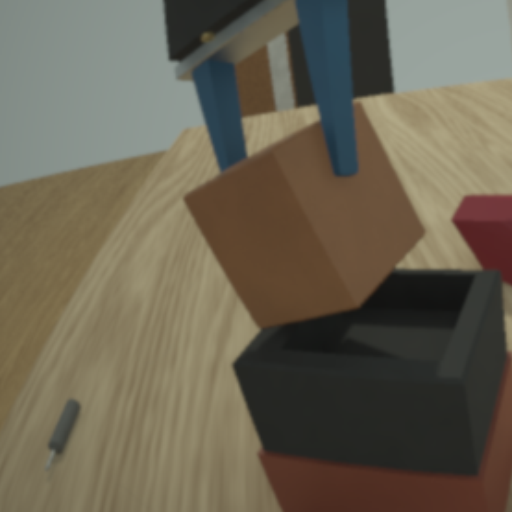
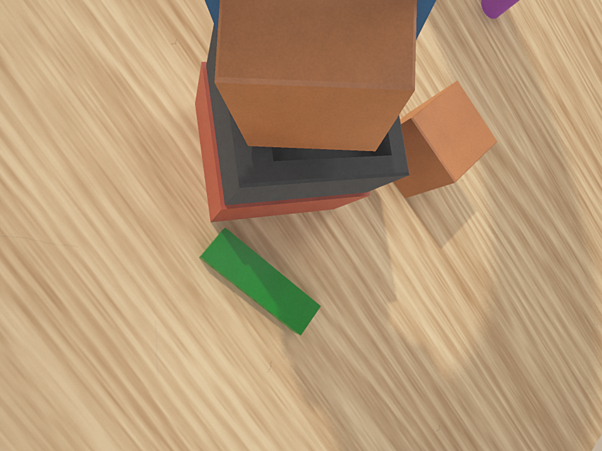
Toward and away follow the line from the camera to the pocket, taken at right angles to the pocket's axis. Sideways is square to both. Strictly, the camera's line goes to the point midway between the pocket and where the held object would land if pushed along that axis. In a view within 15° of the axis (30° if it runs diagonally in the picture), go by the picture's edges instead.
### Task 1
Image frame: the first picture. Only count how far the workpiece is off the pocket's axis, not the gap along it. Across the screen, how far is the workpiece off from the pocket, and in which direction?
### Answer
12 mm to the left
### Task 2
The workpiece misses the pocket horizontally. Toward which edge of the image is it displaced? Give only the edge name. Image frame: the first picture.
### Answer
left
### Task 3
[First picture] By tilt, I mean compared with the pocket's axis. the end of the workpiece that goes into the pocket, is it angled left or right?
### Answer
right
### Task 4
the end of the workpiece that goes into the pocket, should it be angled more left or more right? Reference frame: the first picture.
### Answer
left
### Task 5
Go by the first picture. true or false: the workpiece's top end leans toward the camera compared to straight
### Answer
false
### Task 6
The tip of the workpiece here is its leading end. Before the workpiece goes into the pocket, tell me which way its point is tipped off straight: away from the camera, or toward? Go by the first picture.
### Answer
Toward
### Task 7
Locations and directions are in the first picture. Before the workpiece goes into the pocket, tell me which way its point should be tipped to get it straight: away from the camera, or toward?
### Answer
Away
